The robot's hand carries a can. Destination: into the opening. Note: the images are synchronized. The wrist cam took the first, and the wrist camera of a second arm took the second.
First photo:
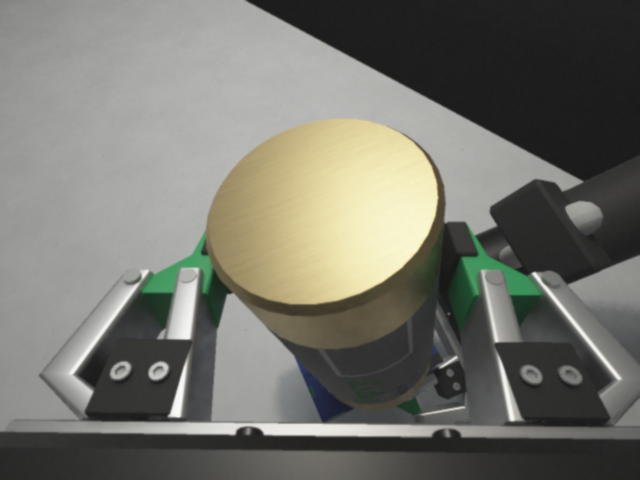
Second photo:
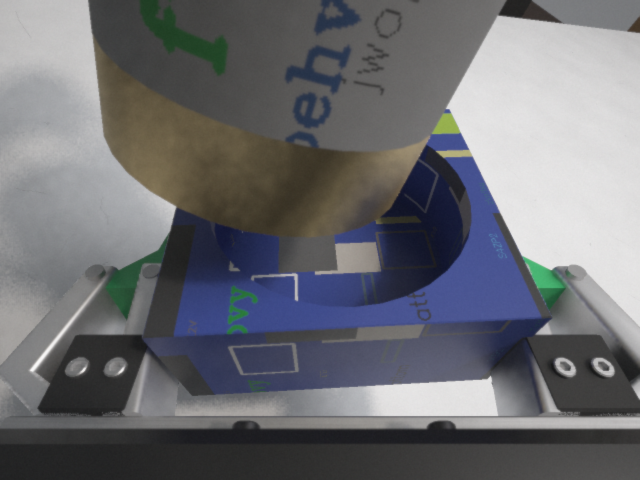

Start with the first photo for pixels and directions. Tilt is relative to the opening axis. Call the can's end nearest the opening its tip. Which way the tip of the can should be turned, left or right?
It should be turned to the left.
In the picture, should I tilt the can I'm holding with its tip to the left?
Yes
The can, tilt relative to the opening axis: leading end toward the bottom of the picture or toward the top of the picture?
down
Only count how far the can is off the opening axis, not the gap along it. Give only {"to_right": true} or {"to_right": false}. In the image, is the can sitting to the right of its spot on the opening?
{"to_right": true}
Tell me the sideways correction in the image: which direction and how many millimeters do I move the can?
Left, 9 mm
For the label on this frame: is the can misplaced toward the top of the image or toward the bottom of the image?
Bottom
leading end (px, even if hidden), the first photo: (370, 347)
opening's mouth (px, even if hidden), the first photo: (350, 322)
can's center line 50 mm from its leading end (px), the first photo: (358, 312)
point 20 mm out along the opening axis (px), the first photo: (353, 317)
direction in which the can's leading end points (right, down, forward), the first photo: [0.22, 0.54, 0.81]
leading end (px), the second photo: (265, 141)
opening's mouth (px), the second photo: (339, 192)
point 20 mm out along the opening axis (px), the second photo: (343, 128)
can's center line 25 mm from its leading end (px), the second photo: (291, 22)
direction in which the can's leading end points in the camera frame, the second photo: [-0.29, 0.69, 0.66]
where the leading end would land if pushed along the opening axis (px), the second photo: (272, 198)
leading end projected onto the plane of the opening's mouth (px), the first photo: (366, 349)
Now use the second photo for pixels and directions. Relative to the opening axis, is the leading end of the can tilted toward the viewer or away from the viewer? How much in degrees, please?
toward, 6°
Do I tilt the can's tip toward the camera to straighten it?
No.
